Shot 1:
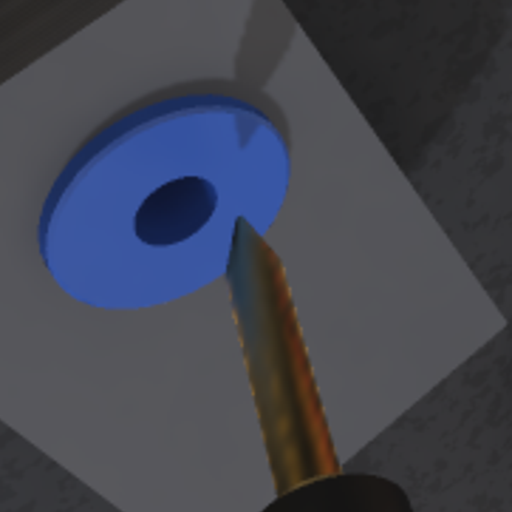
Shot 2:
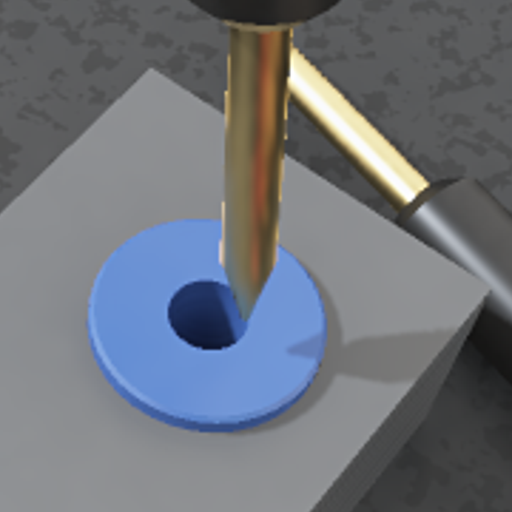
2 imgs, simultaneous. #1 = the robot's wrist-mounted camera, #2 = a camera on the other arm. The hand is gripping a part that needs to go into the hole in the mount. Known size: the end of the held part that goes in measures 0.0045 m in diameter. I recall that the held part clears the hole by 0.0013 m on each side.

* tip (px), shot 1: (239, 218)
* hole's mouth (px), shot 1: (176, 211)
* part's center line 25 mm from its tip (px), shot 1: (297, 439)
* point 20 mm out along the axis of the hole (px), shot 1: (281, 361)
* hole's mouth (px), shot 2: (208, 314)
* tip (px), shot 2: (245, 318)
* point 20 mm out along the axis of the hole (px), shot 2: (242, 181)
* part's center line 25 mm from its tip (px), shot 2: (258, 79)
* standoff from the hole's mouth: 4.4 mm
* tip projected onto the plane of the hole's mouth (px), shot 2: (237, 344)
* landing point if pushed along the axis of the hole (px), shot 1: (217, 188)

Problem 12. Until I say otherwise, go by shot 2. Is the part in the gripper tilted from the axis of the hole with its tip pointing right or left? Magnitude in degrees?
right, 9°

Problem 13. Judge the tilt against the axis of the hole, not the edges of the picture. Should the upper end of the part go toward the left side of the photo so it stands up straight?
No

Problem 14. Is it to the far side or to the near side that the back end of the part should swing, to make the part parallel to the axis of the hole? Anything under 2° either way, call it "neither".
near side

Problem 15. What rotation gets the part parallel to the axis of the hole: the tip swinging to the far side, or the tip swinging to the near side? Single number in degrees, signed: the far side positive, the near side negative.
12

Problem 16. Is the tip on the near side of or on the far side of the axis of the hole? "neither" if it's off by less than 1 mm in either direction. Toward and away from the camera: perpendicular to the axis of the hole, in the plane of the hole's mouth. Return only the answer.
near side

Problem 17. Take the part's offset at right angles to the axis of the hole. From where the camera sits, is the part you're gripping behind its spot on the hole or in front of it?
In front

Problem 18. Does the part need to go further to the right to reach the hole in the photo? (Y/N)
N

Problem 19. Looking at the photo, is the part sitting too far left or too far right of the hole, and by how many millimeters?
Too far right, 3.1 mm

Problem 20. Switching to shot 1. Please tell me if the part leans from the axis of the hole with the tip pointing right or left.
right

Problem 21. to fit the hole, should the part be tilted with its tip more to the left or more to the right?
left
